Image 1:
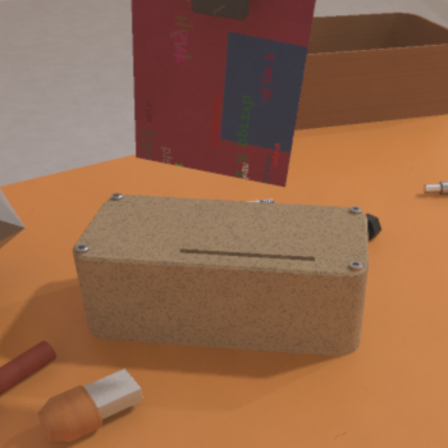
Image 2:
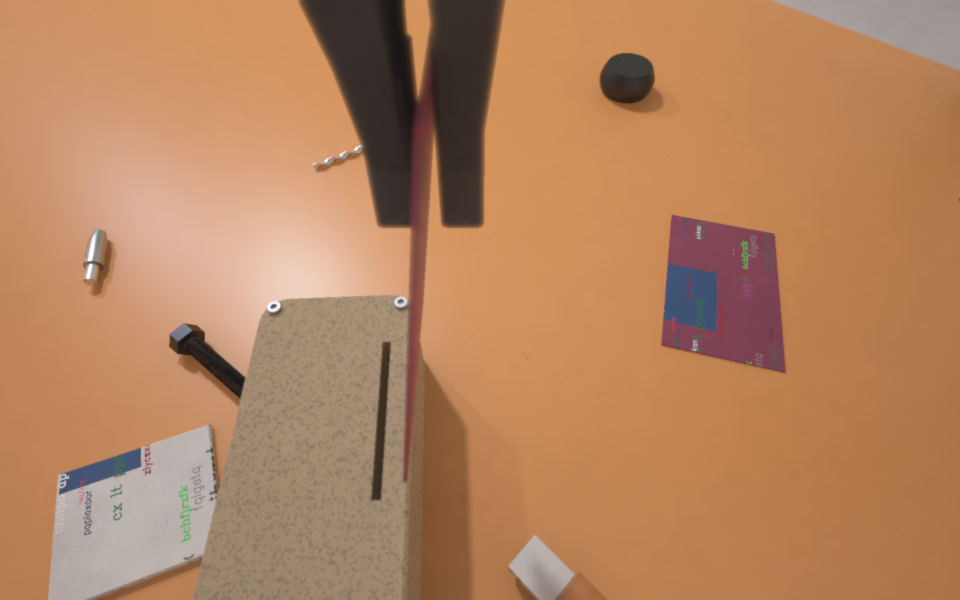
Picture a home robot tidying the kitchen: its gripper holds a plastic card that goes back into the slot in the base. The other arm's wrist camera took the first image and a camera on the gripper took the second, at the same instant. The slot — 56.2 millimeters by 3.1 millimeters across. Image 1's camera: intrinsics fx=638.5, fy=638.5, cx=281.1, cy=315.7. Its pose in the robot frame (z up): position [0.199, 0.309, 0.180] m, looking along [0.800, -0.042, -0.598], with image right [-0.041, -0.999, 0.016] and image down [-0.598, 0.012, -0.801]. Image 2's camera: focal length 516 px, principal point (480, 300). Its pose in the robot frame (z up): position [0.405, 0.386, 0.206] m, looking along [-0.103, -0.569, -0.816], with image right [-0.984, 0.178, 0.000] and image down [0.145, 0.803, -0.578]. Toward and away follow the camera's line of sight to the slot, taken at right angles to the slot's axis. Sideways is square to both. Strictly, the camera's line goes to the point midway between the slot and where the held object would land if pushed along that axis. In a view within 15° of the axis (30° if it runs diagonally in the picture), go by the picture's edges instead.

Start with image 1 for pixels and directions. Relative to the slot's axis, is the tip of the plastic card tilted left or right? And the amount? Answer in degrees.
6° left

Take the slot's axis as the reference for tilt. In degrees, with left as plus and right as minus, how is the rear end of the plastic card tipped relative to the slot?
-6°

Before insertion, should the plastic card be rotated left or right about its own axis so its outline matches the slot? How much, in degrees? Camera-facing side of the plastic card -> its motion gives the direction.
3° right

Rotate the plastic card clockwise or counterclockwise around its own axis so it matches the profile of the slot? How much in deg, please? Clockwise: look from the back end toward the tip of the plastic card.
3° counterclockwise

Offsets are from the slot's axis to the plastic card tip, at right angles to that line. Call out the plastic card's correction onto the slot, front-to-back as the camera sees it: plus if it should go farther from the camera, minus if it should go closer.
+13.7 mm

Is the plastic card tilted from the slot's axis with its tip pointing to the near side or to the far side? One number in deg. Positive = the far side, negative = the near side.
9
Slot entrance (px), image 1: (246, 254)
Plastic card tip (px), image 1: (210, 172)
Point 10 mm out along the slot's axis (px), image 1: (246, 233)
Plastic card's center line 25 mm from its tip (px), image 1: (215, 106)
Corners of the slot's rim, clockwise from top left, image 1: (180, 248), (314, 257), (314, 261), (178, 252)
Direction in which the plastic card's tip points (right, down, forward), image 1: [-0.13, 0.70, 0.70]
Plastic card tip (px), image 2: (414, 381)
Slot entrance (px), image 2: (381, 413)
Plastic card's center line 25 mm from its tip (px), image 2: (417, 318)
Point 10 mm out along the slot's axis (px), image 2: (377, 401)
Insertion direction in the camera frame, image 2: [0.00, 0.58, 0.82]
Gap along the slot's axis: 42.8 mm
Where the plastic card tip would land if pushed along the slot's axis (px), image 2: (428, 440)
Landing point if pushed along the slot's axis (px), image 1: (216, 273)

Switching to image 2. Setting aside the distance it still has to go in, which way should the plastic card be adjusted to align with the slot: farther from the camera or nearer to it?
Farther
